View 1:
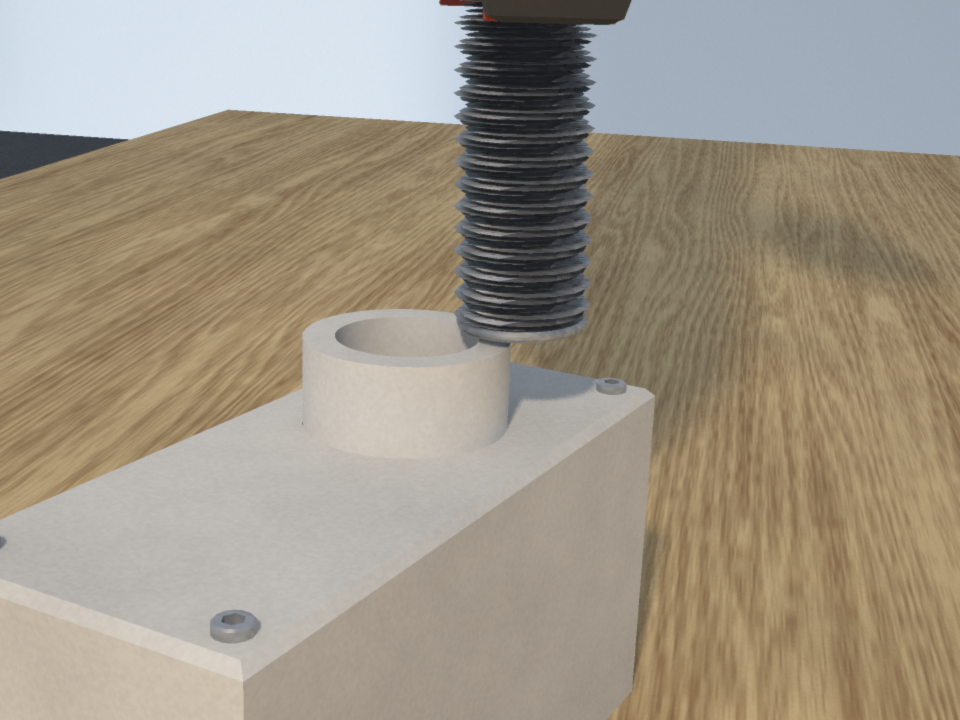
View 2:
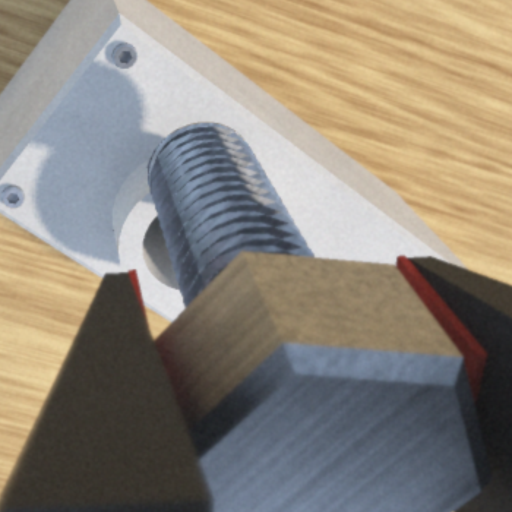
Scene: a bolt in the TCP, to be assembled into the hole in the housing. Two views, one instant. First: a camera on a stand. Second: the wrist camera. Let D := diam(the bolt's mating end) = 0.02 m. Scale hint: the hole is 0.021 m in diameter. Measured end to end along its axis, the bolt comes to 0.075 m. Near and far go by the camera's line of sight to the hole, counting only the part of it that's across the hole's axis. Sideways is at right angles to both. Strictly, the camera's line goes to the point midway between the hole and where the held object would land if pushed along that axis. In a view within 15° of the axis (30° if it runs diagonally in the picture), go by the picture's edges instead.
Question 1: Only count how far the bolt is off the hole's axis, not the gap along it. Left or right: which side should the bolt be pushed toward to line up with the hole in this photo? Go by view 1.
left
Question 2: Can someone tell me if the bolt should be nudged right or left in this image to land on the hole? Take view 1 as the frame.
It should be nudged left.
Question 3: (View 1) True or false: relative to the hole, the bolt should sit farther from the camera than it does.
False
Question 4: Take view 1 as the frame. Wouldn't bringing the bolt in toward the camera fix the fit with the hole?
Yes
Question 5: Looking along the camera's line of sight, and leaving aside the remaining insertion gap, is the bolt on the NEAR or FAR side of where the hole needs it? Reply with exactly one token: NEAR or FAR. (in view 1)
FAR
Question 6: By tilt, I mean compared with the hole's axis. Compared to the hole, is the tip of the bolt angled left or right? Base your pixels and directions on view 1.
Right.
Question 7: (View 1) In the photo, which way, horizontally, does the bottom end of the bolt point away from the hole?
Right
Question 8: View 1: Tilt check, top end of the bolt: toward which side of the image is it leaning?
Left
